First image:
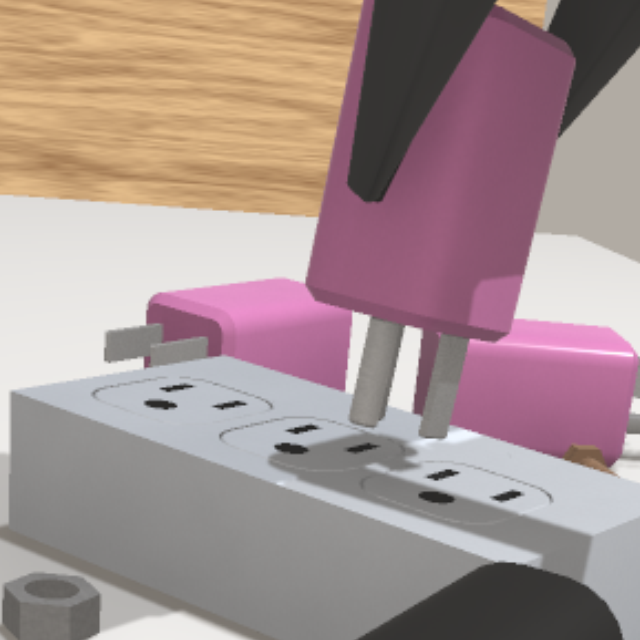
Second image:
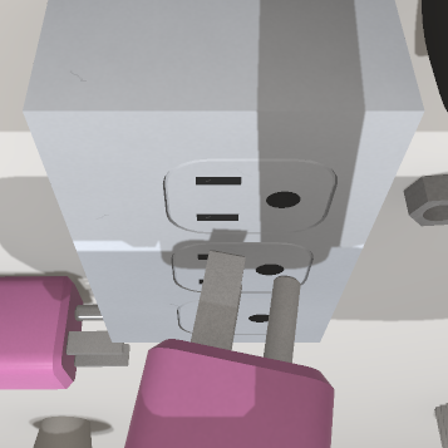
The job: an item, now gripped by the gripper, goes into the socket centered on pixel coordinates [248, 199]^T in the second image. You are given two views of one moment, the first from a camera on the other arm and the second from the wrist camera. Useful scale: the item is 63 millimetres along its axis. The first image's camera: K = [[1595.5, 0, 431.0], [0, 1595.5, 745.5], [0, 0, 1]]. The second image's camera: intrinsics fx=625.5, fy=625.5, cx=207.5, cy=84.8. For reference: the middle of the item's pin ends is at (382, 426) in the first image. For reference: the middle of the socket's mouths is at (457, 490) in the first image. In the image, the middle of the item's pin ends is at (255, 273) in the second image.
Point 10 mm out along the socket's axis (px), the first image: (465, 429)
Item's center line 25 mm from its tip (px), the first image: (418, 269)
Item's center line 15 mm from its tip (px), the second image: (241, 360)
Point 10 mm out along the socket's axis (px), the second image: (251, 256)
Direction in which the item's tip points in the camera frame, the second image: [0.20, -0.77, 0.61]
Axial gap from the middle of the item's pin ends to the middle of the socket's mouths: 0.69 cm
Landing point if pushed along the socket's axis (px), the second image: (253, 238)
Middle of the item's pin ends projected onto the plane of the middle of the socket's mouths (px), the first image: (378, 468)
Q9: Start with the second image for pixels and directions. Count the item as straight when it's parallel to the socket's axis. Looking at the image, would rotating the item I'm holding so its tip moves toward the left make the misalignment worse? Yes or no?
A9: No
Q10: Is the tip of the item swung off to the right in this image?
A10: Yes.
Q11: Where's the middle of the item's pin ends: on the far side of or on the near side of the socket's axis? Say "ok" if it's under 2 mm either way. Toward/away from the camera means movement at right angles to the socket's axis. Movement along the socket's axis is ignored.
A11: Far side
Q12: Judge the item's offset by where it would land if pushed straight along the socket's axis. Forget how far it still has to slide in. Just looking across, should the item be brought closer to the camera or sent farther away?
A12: closer
